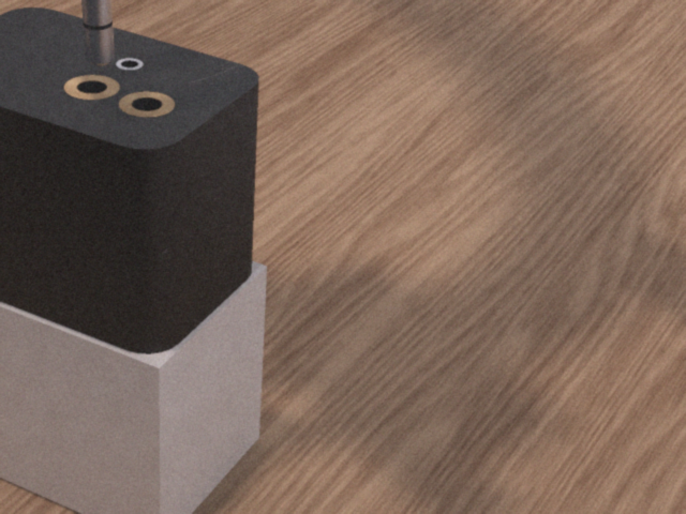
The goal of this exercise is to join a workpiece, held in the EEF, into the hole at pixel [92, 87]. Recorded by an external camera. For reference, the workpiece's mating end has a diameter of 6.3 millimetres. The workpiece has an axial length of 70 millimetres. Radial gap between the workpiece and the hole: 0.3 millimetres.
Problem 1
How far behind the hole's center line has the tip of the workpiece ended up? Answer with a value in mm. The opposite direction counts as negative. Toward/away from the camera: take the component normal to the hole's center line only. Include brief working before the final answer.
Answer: Tip at (100, 61), hole at (92, 87)
Gap along the axis ≈ 9.0 mm
Pushed straight in, it lands at (101, 97)
Its miss has a component of 10.6 px toward the viewer
Scale that way ≈ 1.98 px/mm
Offset = 10.6 / 1.98 = 5.4 mm
=> -5.4
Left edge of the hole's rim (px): (76, 87)
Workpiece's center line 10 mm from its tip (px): (97, 19)
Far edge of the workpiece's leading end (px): (100, 56)
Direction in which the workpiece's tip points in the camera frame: [-0.04, 0.82, 0.57]
